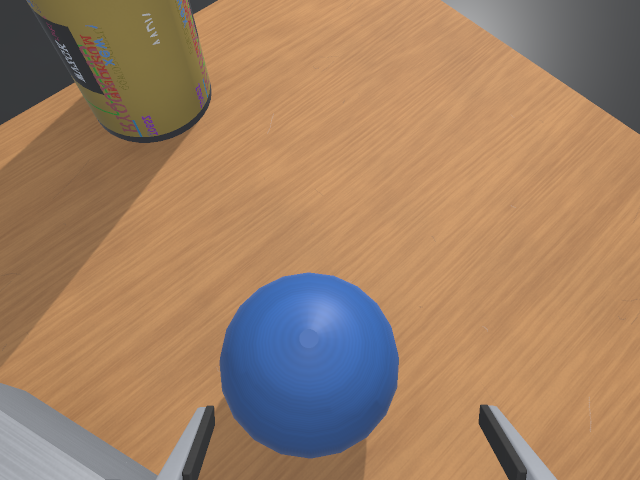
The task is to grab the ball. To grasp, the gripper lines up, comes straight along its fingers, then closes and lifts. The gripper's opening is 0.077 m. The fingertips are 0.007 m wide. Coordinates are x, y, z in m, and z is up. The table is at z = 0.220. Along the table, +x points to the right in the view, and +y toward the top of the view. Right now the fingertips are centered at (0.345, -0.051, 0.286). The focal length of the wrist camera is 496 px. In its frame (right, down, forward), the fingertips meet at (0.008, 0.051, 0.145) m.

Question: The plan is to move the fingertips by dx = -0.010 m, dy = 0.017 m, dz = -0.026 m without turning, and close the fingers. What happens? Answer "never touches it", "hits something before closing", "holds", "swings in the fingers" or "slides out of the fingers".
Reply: holds

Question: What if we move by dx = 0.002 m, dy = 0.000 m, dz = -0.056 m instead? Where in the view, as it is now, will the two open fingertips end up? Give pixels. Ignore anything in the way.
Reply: (245, 432) and (441, 431)

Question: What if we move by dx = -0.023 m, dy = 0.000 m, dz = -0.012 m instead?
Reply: (147, 419) and (393, 418)

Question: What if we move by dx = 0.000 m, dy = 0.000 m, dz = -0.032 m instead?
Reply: (231, 426) and (451, 424)

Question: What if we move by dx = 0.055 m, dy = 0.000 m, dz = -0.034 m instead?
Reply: (388, 426) and (603, 425)
